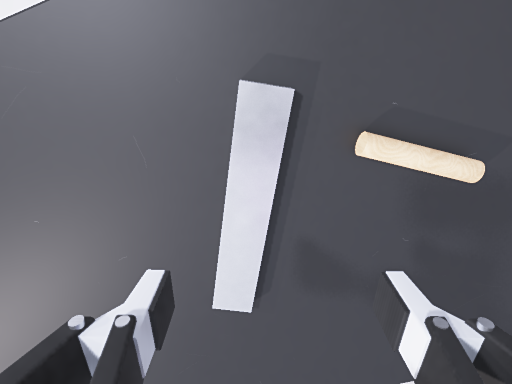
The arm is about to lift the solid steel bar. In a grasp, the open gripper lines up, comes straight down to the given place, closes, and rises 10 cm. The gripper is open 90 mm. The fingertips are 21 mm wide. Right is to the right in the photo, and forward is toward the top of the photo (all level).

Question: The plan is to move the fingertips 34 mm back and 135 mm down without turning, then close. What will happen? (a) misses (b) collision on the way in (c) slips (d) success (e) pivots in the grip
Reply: d
